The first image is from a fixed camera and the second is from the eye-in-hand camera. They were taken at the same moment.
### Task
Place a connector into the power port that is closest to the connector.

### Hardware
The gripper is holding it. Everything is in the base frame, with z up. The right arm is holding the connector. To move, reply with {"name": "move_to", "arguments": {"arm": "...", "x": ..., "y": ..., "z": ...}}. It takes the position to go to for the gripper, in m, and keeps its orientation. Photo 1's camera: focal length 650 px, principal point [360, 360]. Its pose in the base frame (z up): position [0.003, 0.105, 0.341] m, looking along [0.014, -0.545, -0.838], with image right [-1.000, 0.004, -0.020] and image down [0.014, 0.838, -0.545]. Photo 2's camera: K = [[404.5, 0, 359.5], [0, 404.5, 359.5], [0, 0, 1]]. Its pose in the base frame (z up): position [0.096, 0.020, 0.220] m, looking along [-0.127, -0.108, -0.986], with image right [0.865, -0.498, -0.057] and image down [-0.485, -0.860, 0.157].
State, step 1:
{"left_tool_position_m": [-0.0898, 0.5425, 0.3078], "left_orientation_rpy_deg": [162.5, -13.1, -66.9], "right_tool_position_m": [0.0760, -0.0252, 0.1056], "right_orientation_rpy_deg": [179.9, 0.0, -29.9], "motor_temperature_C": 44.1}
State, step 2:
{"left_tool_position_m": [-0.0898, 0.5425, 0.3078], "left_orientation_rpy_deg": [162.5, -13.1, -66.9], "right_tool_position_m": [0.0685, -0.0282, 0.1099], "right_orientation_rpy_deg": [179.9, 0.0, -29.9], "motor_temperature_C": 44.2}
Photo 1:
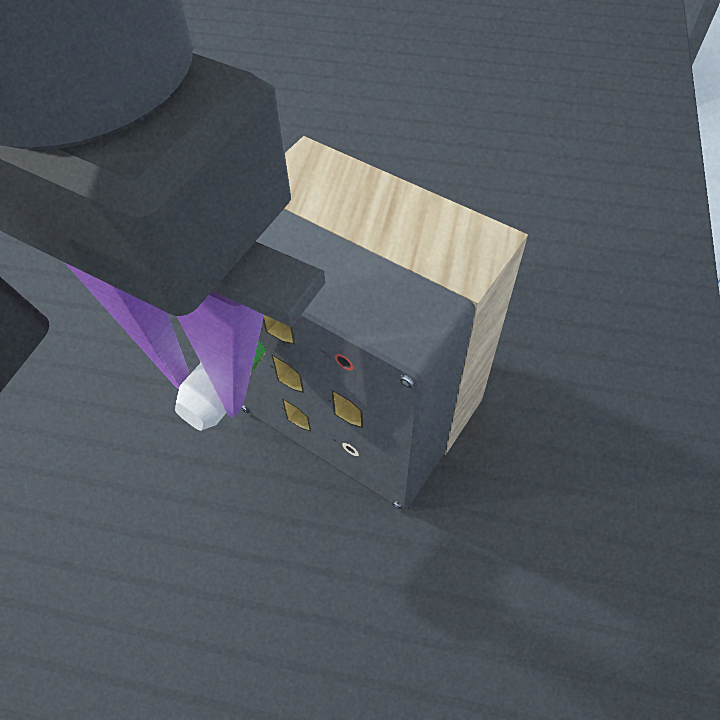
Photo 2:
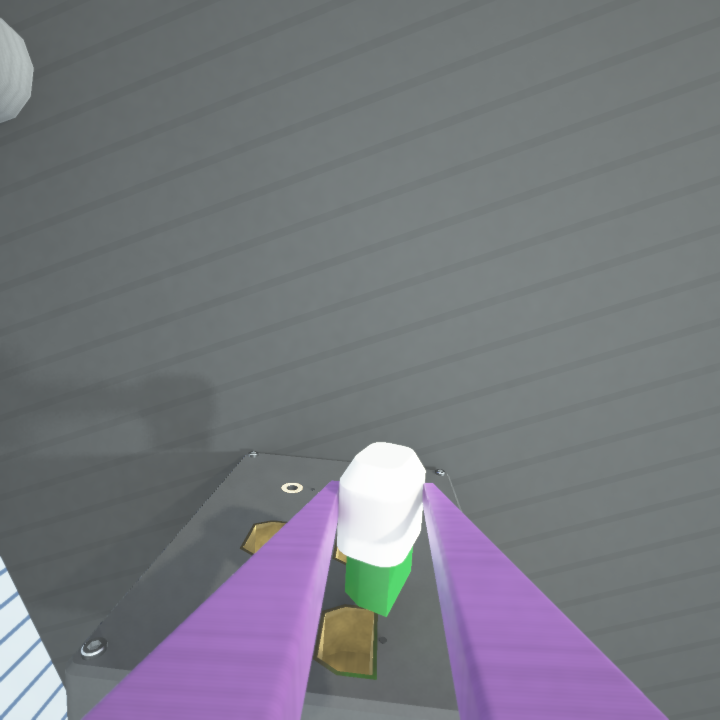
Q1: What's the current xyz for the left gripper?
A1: [-0.0898, 0.5425, 0.3078]
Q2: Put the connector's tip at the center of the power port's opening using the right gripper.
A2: {"name": "move_to", "arguments": {"arm": "right", "x": 0.0564, "y": -0.0329, "z": 0.1182}}
